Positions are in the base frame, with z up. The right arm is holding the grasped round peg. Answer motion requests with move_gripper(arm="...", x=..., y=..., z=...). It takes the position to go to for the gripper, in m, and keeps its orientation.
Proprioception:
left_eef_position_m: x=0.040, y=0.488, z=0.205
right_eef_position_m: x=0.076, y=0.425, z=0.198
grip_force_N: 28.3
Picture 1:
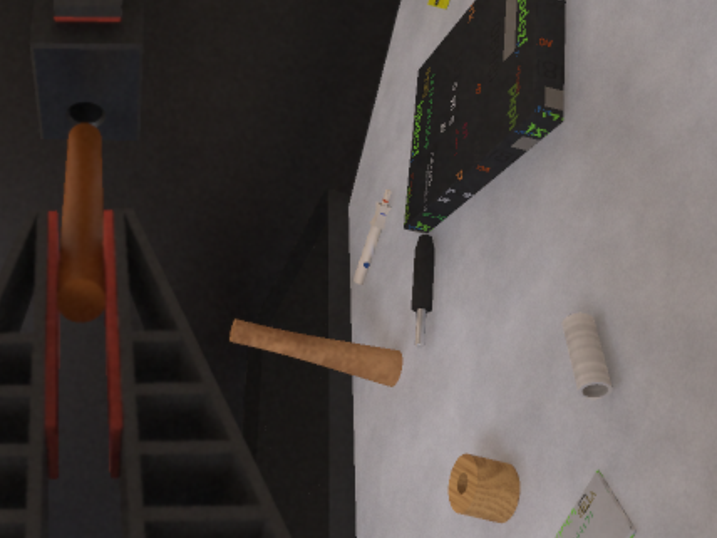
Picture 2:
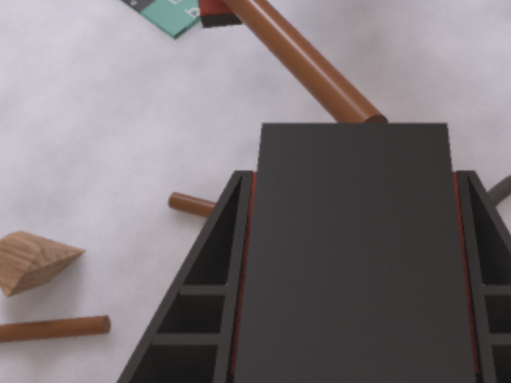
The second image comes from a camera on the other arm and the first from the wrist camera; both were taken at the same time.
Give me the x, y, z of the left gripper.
x=0.040, y=0.488, z=0.205
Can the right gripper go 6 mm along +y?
move_gripper(arm="right", x=0.076, y=0.431, z=0.198)
